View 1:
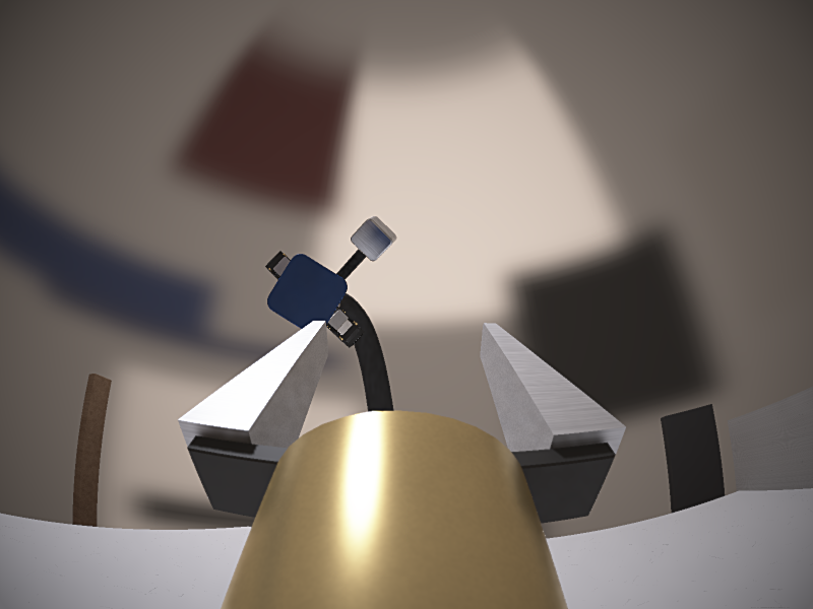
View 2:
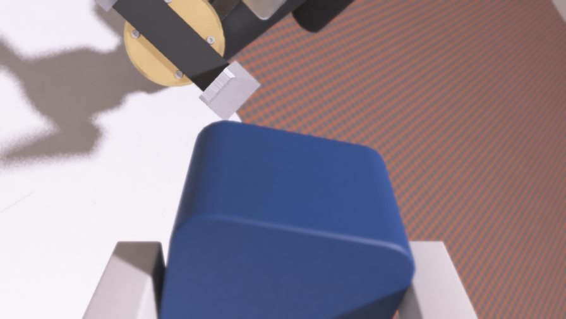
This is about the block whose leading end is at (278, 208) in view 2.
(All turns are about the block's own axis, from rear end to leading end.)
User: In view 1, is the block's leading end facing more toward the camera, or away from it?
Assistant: toward
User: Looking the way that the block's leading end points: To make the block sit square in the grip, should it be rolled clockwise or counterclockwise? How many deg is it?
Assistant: 12.2° counterclockwise
